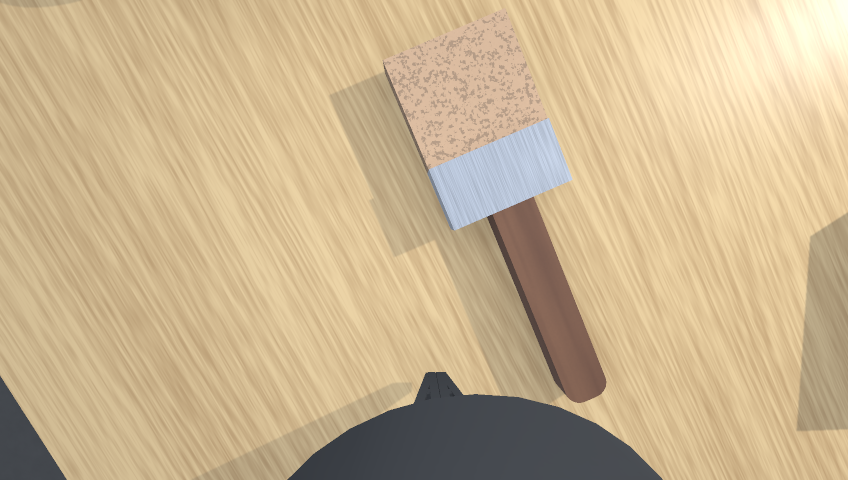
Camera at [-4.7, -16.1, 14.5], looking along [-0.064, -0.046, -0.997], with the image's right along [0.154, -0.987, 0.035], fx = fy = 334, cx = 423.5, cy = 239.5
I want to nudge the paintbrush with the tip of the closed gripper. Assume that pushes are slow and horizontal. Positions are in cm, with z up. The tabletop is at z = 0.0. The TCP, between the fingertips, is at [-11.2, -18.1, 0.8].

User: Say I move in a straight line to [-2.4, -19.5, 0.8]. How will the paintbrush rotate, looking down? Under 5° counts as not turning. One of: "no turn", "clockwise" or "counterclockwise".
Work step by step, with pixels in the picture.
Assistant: The push goes from [435, 376] to [503, 175].
In the picture, it goes mostly up.
The center of mass is at [502, 189].
The push's line passes through the center of mass.
Pushing up, through the center of mass, slides it with almost no turn.
Answer: no turn

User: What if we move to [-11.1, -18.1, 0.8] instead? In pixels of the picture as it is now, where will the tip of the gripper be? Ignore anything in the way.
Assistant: [436, 375]
